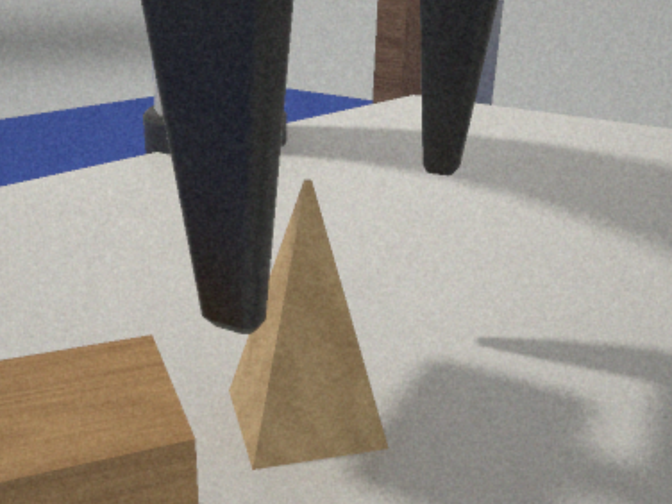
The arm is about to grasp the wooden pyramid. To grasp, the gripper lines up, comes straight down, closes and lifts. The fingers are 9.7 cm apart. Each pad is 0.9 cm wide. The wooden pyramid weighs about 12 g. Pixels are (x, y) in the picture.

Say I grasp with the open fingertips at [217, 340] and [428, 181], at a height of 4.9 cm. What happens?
The fingers miss it, and close on air.
